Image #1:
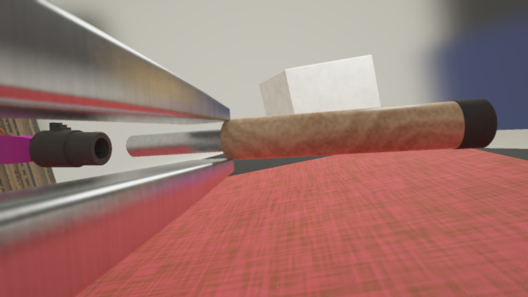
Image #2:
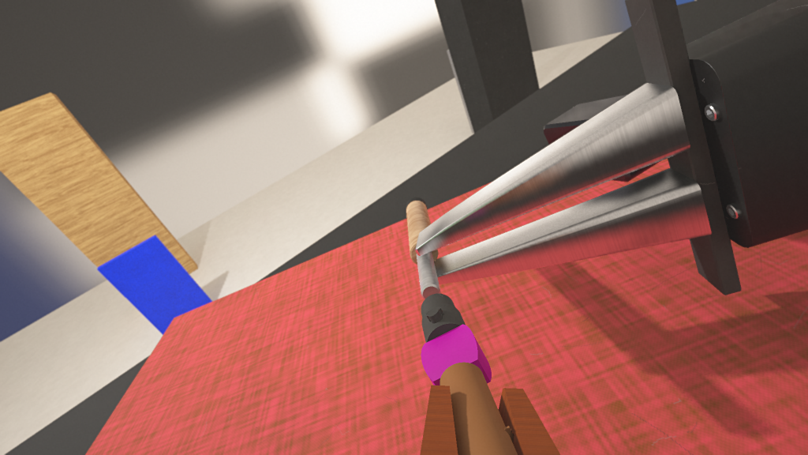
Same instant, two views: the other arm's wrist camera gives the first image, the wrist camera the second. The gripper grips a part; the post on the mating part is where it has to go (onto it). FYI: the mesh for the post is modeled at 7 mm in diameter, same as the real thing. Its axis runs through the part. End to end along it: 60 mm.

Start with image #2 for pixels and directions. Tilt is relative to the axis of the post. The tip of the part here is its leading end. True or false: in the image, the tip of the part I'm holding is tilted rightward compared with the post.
False
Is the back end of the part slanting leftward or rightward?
It slants rightward.
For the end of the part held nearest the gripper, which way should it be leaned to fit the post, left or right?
left
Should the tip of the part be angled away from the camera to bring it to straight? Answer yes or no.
no
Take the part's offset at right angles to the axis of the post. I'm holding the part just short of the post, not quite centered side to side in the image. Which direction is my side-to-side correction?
Leftward.
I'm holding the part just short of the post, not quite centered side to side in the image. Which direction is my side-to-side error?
Rightward.
